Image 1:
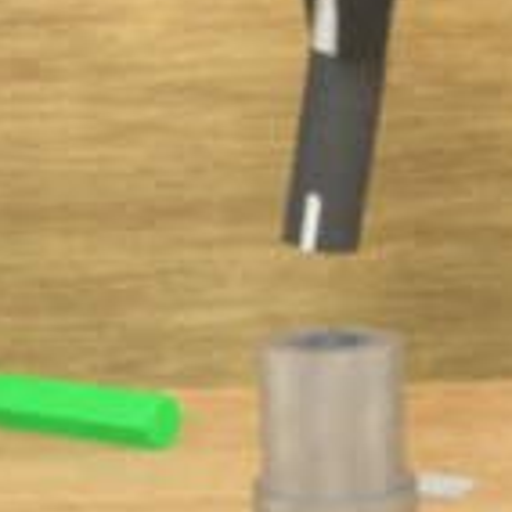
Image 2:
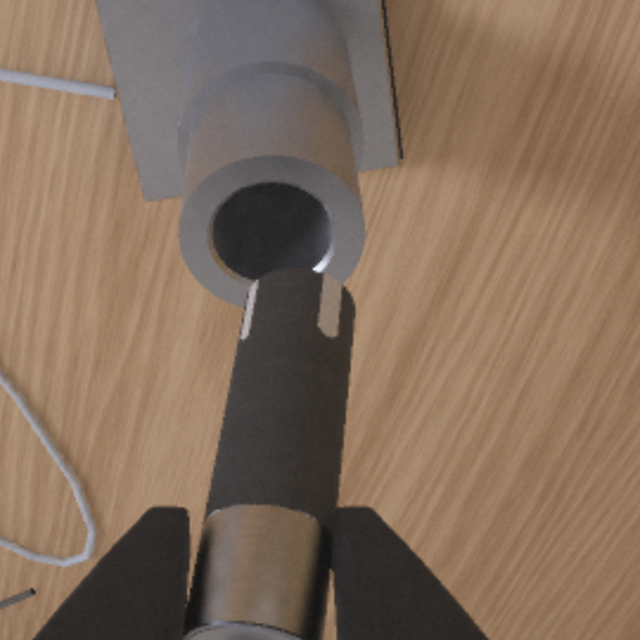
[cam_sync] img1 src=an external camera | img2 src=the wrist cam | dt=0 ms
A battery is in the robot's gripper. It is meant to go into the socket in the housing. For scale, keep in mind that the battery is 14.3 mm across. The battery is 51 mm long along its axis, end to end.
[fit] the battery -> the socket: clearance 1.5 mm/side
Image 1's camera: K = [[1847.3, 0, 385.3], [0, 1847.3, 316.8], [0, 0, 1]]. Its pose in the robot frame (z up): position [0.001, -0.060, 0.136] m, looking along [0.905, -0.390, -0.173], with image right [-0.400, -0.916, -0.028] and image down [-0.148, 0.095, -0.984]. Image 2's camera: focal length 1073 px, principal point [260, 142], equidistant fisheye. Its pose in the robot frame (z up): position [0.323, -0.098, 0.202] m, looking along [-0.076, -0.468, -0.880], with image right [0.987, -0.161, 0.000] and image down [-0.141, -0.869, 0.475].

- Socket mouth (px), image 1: [329, 338]
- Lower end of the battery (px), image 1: [319, 245]
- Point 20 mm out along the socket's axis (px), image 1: [326, 230]
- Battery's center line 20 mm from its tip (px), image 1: [336, 138]
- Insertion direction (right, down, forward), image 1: [0.03, 0.98, 0.17]
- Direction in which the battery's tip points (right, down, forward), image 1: [-0.16, 0.95, 0.25]
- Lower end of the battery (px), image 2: [300, 305]
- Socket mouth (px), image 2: [272, 237]
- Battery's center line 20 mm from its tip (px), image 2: [283, 426]
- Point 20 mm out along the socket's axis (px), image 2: [273, 323]
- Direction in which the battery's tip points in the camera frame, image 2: [0.13, -0.60, 0.79]
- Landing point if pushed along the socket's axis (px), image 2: [297, 234]
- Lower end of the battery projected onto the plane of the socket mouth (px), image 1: [323, 335]
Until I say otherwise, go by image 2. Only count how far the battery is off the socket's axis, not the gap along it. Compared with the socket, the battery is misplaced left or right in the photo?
Right
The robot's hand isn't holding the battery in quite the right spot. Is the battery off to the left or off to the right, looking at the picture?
It's off to the right.
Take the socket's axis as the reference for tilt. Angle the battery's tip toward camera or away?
away
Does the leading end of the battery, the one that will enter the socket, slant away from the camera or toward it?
toward
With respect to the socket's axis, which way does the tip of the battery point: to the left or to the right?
Right
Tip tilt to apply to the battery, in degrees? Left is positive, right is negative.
+8°
